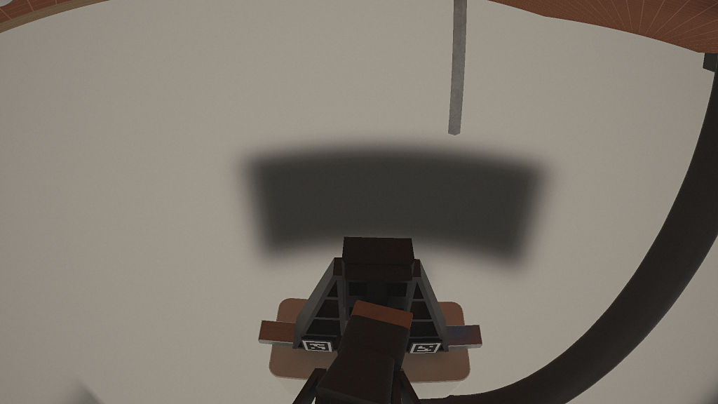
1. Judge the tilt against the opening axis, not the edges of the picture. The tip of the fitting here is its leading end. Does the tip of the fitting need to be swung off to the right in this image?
No.

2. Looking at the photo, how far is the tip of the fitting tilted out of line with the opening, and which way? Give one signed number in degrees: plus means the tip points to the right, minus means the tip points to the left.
16°

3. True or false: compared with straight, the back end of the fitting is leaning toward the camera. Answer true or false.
false

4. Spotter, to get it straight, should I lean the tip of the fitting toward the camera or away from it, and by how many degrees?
Away from the camera, 11°

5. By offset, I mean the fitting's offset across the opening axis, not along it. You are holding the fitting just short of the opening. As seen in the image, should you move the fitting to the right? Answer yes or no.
No

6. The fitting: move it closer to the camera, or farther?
Closer

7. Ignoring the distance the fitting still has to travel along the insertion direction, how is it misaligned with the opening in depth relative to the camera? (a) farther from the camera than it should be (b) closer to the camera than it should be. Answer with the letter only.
a

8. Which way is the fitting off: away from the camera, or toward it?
away
